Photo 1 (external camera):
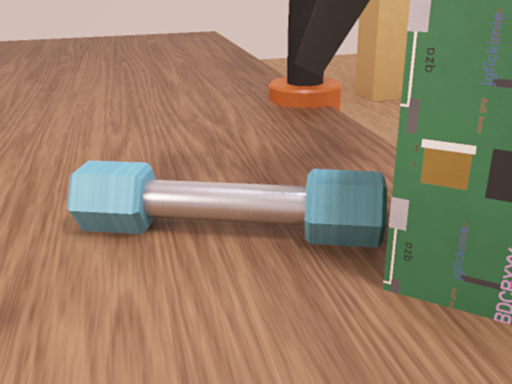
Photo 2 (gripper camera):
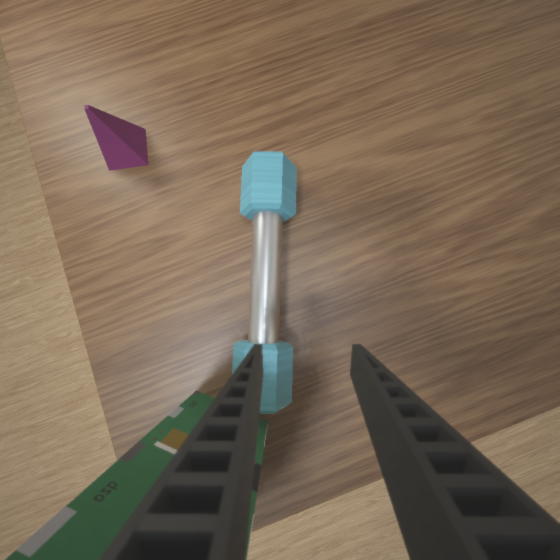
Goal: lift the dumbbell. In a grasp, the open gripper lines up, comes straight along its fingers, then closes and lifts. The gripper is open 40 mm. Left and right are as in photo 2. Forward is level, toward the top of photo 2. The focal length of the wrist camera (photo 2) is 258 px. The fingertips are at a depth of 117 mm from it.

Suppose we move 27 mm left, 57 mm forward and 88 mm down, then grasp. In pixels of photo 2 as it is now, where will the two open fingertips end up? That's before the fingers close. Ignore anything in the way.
[239, 269] and [288, 268]

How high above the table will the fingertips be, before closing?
14 mm

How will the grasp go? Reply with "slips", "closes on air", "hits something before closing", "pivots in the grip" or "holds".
holds

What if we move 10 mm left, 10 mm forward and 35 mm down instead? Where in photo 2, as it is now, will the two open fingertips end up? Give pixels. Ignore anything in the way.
[250, 331] and [317, 331]

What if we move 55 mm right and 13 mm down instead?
[373, 355] and [454, 355]

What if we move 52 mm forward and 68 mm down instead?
[271, 270] and [325, 270]

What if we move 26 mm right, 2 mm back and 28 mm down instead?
[314, 353] and [385, 353]
